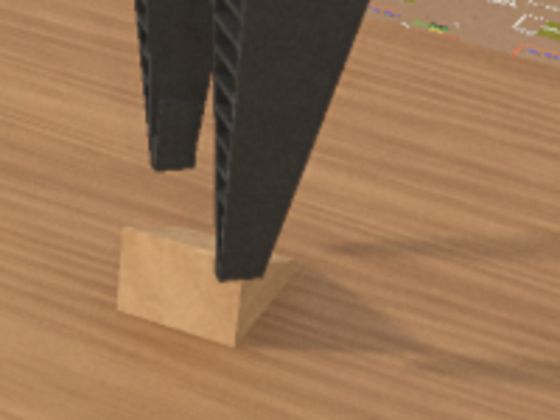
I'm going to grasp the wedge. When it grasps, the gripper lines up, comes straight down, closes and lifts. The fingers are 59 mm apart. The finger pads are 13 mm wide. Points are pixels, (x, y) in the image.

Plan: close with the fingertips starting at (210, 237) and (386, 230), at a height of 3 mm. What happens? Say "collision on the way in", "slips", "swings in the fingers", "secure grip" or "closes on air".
collision on the way in
